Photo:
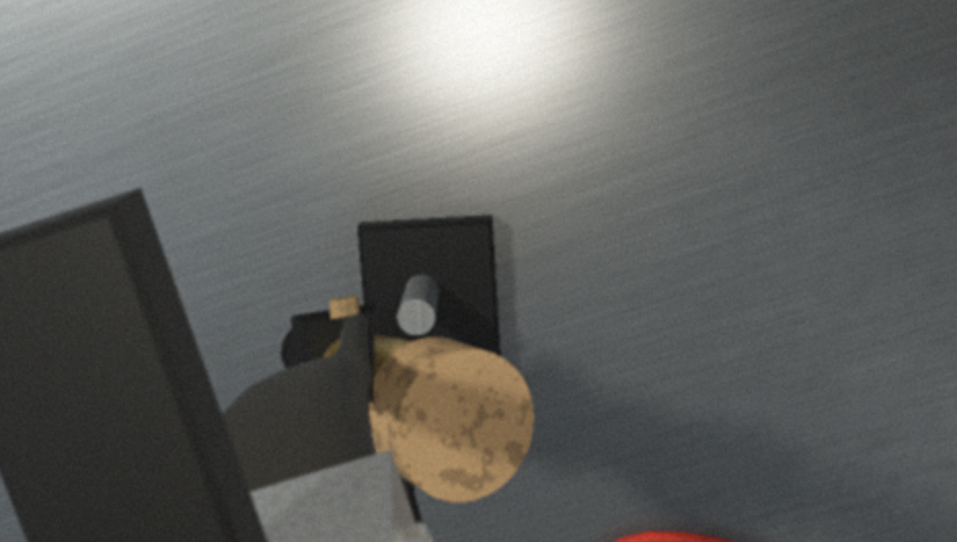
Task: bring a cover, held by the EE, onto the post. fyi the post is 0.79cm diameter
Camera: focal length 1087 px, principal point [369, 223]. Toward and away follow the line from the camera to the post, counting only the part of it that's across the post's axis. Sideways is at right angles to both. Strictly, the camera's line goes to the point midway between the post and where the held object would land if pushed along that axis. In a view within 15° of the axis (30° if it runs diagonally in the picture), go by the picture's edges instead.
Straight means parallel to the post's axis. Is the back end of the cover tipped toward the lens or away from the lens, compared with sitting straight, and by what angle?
Toward the lens, 17.7°
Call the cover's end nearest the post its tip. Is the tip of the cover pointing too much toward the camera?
No
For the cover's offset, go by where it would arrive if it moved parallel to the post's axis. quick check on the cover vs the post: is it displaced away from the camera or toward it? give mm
away from the camera, 10.6 mm
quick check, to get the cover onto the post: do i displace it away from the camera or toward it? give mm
toward the camera, 10.6 mm
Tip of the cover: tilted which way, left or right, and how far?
23.8° to the left
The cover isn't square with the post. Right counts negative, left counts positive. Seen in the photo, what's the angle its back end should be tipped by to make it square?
23.8°
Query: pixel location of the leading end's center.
[308, 350]
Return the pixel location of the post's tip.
[416, 317]
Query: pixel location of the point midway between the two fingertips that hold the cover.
[377, 388]
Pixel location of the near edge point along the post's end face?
[422, 300]
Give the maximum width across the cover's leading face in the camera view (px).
60
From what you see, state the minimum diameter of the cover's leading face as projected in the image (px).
55
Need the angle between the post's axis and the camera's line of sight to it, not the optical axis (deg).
15.8
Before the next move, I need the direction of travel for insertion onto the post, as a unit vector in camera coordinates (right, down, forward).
[0.10, -0.18, 0.98]
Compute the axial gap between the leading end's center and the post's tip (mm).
14.5
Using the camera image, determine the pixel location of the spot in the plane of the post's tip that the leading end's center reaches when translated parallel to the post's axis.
[319, 330]
